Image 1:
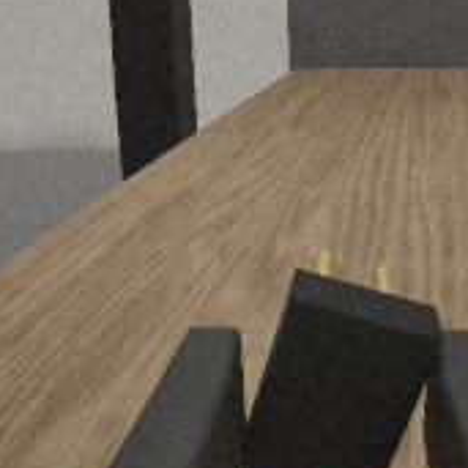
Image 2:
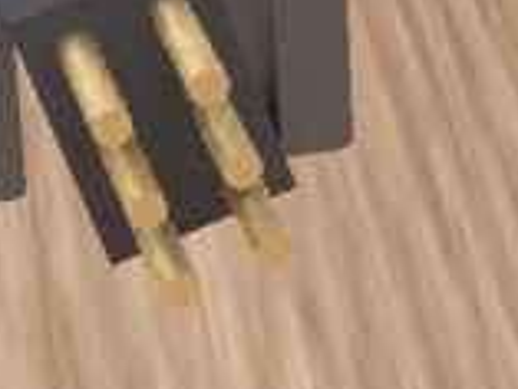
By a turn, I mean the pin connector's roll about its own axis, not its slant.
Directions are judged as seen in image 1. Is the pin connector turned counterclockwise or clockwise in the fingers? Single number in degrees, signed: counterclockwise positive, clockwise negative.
-16.6

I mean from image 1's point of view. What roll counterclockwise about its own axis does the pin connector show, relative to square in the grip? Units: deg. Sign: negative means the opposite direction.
-16.6
